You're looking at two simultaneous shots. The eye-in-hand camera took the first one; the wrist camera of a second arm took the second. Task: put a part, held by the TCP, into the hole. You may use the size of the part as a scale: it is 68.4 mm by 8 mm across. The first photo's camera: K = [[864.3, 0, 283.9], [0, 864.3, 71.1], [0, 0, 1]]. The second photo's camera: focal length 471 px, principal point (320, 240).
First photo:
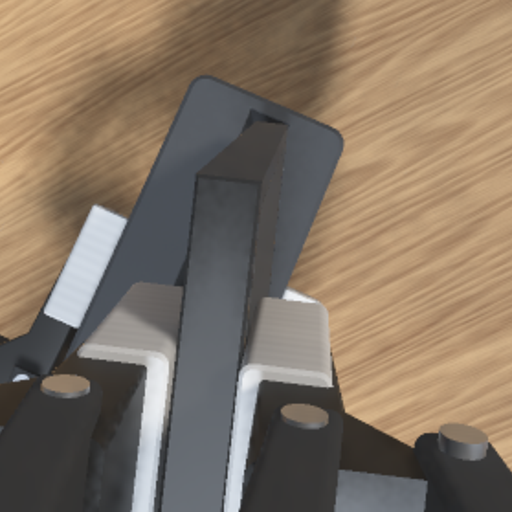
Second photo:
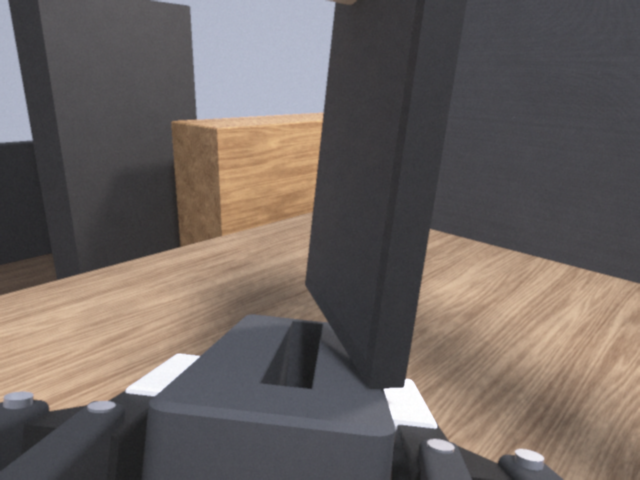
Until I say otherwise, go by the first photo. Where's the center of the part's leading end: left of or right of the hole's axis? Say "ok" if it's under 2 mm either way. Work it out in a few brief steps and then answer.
Tip at (256, 259), hole at (215, 242)
Gap along the axis ≈ 6.7 mm
Pushed straight in, it lands at (256, 258)
Its miss has a component of 41.8 px right
Scale that way ≈ 3.89 px/mm
Offset = 41.8 / 3.89 = 10.7 mm
=> Right

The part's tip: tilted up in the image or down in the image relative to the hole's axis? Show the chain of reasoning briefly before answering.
Tip at (256, 259)
50 mm back along its center line: (240, 315)
If it were straight, that would be at (255, 266)
The difference has a component of 49.3 px down in the image
At about 5.36 px/mm, that's 49.3 / 5.36 = 9.2 mm
Its back end leans asin(9.2 / 50) = 11° that way, so its tip points up in the image
=> Up

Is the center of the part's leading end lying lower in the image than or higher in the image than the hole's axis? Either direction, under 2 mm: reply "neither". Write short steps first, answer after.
Tip at (256, 259), hole at (215, 242)
Gap along the axis ≈ 6.7 mm
Pushed straight in, it lands at (256, 258)
Its miss has a component of 15.6 px down in the image
Scale that way ≈ 3.97 px/mm
Offset = 15.6 / 3.97 = 3.9 mm
=> Lower

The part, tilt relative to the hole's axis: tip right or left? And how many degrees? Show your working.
Tip at (256, 259)
50 mm back along its center line: (240, 315)
If it were straight, that would be at (255, 266)
The difference has a component of 15.2 px left
At about 5.21 px/mm, that's 15.2 / 5.21 = 2.9 mm
Its back end leans asin(2.9 / 50) = 3° that way, so its tip points right
=> 3° right

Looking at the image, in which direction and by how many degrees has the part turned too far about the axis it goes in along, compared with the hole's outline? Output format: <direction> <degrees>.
counterclockwise 17

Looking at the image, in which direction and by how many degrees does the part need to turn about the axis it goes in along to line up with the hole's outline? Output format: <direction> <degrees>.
clockwise 17
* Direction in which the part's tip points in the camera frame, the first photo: [0.03, 0.00, 1.00]
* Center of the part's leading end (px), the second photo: (342, 325)
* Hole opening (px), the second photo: (299, 345)
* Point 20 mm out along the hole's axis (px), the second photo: (306, 274)
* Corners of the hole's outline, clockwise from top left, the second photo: (292, 320), (322, 323), (311, 388), (259, 382)
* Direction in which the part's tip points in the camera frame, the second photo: [-0.11, 0.97, 0.21]
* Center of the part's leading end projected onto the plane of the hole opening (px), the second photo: (340, 349)
